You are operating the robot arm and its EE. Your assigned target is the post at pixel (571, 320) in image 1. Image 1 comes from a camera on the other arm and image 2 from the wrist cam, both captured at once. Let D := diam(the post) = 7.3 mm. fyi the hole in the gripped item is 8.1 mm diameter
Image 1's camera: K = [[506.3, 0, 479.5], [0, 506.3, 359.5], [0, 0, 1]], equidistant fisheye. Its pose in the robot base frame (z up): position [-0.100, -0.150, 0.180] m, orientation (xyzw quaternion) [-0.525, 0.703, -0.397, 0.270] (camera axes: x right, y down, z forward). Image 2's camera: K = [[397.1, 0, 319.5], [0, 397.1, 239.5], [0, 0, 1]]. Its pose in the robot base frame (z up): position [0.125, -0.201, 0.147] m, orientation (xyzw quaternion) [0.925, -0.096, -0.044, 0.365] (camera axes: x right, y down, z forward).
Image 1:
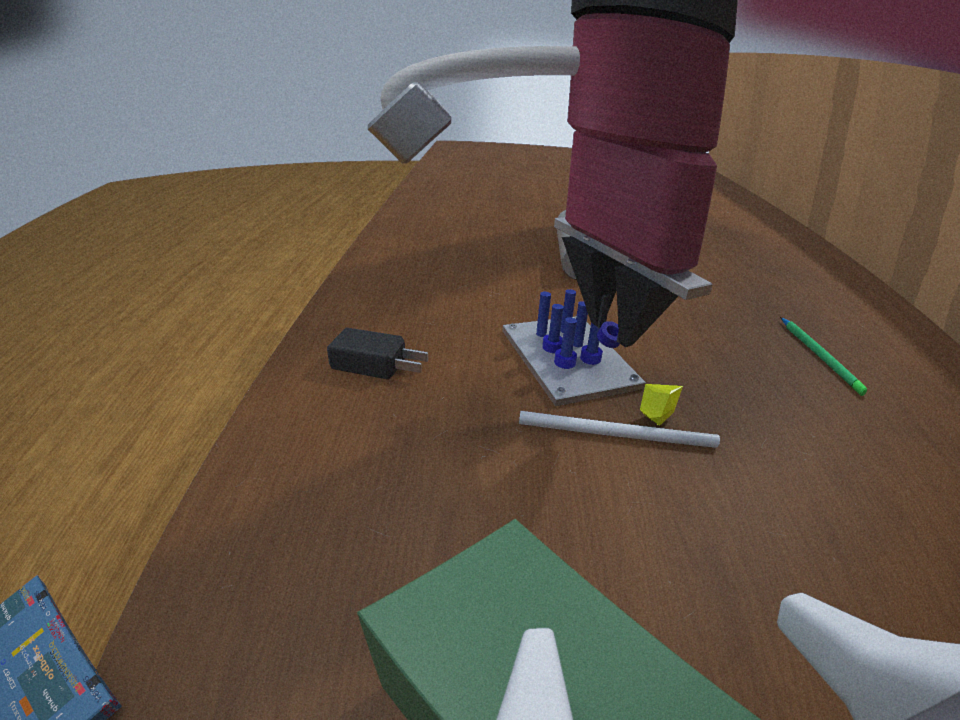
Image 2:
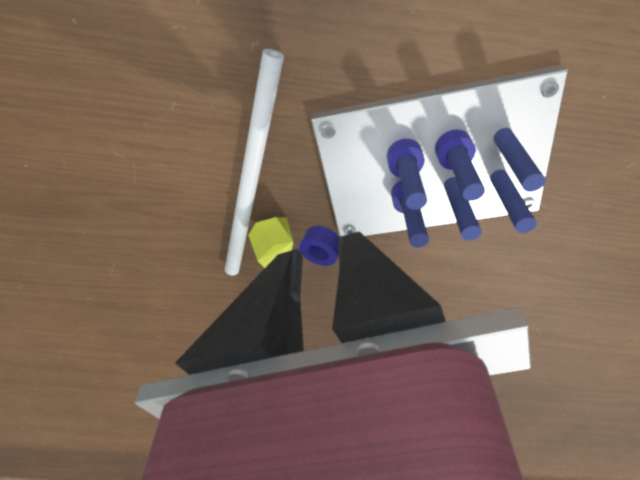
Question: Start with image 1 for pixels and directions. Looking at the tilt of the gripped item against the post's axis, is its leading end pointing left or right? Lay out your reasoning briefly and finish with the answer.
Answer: Leading end at (608, 338)
10 mm back along its center line: (615, 327)
If it were straight, that would be at (611, 323)
The difference has a component of 4.5 px right
At about 1.8 px/mm, that's 4.5 / 1.8 = 2.5 mm
Its tail end leans asin(2.5 / 10) = 14° that way, so its leading end points left
So: Left

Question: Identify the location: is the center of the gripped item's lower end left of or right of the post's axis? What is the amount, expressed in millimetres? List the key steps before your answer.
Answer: Leading end at (608, 338), post at (571, 320)
Gap along the axis ≈ 5.4 mm
Pushed straight on, it lands at (606, 347)
Its miss has a component of 39.7 px right
Scale that way ≈ 1.69 px/mm
Offset = 39.7 / 1.69 = 23.5 mm
So: 23.5 mm right

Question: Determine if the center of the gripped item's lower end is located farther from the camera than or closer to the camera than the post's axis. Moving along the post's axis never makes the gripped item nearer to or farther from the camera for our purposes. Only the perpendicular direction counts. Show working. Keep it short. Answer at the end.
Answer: Image 1: leading end at (608, 338), post at (571, 320)
Image 2: leading end at (324, 238), post at (416, 201)
Let g be the gap along the axis, d the offset away from image 1's camera, and s the offset to the right in image 1
s ≈ 23.5 mm
In image 1 it looks -7.2 mm out along the axis: 0.89 g + 0.46 d - 0.02 s = -7.2
In image 2 it looks -34.4 mm across the axis (right is positive): 0.75 d - 0.67 s = -34.4
Solving: g = 5.3 mm, d = -24.9 mm
So: Closer

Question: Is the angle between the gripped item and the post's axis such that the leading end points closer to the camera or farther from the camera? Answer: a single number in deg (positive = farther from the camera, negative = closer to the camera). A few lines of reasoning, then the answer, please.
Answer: Leading end at (608, 338)
10 mm back along its center line: (615, 327)
If it were straight, that would be at (611, 323)
The difference has a component of 2.1 px closer to the camera
At about 0.83 px/mm, that's 2.1 / 0.83 = 2.5 mm
Its tail end leans asin(2.5 / 10) = 14° that way, so its leading end points farther from the camera
So: 14
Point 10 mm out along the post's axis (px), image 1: (573, 305)
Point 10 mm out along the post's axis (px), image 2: (422, 220)
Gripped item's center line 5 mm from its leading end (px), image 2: (319, 249)
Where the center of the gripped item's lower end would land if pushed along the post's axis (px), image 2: (324, 228)

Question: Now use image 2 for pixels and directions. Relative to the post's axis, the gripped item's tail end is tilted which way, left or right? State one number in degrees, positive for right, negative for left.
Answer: -20
